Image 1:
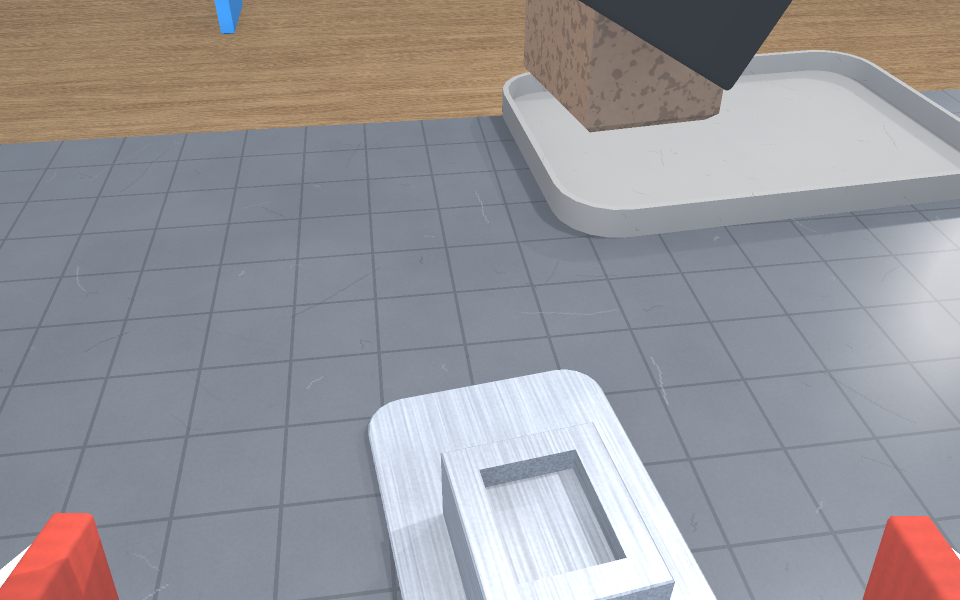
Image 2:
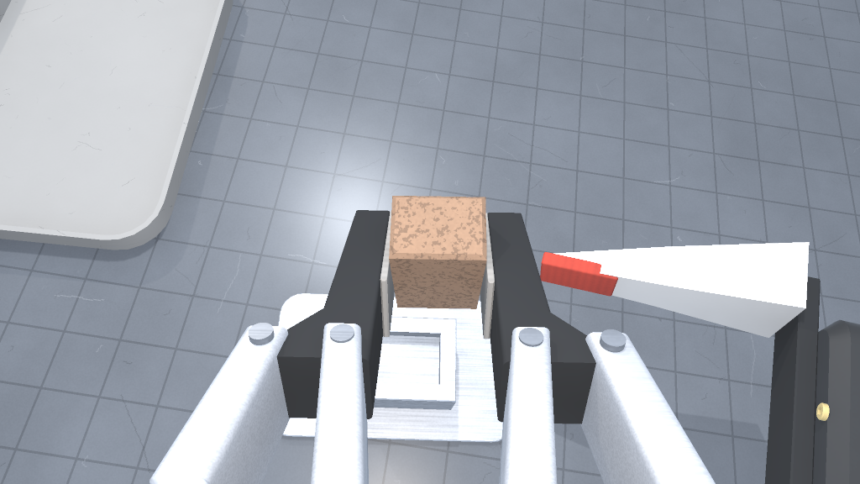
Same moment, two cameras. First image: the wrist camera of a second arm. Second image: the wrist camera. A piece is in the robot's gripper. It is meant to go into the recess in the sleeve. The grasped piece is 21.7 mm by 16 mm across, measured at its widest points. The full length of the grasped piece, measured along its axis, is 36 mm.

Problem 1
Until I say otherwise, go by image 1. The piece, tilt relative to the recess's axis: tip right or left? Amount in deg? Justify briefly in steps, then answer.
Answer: Tip at (613, 95)
10 mm back along its center line: (621, 10)
If it were straight, that would be at (623, 12)
The difference has a component of 1.9 px left
At about 8.89 px/mm, that's 1.9 / 8.89 = 0.2 mm
Its rear end leans asin(0.2 / 10) = 1° that way, so its tip points right
Final answer: right, 1 degree
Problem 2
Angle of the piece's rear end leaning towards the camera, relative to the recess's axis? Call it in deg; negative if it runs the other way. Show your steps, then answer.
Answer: If it were straight, the piece would be seen about 66° from end-on
It's seen about 70° from end-on
Its rear end leans 70 - 66 = 4° farther from the camera, so its tip points closer to the camera
Final answer: -4
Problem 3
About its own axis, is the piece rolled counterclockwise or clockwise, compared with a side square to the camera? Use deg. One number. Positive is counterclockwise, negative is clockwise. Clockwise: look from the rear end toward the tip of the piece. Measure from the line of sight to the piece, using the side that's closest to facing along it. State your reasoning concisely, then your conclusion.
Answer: Across its tip, its midline runs from (558, 101) to (665, 90)
Square to the camera, that would run from (555, 92) to (672, 99)
So it's rolled about 25° counterclockwise
Final answer: 25
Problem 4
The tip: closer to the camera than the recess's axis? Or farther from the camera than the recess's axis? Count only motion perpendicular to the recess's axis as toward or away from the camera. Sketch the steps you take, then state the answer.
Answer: Image 1: tip at (613, 95), recess at (549, 511)
Image 2: tip at (437, 282), recess at (407, 357)
Let g be the gap along the axis, d the offset away from image 1's camera, and s the offset to the right in image 1
s ≈ 2.5 mm
In image 1 it looks 49.4 mm out along the axis: 0.59 g + 0.81 d - 0.01 s = 49.4
In image 2 it looks 5.4 mm across the axis (right is positive): -0.94 d + 0.33 s = 5.4
Solving: g = 90.5 mm, d = -4.9 mm
Final answer: closer
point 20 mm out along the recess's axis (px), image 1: (556, 445)
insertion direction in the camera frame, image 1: [-0.01, 0.78, 0.63]
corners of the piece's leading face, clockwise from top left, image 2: (403, 258), (472, 259), (472, 306), (401, 305)
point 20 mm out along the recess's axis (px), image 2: (409, 345)
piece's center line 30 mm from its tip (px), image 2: (438, 236)
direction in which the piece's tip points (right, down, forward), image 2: [0.00, 0.42, 0.91]
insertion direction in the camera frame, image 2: [-0.07, 0.41, 0.91]
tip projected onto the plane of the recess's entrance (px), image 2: (420, 357)
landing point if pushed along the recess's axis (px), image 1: (559, 533)
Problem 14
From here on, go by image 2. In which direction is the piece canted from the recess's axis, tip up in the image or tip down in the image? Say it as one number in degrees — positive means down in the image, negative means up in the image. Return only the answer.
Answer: 1
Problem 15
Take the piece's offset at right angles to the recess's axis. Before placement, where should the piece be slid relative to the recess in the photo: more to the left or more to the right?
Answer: It should be slid more to the left.
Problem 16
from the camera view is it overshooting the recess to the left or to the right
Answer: to the right
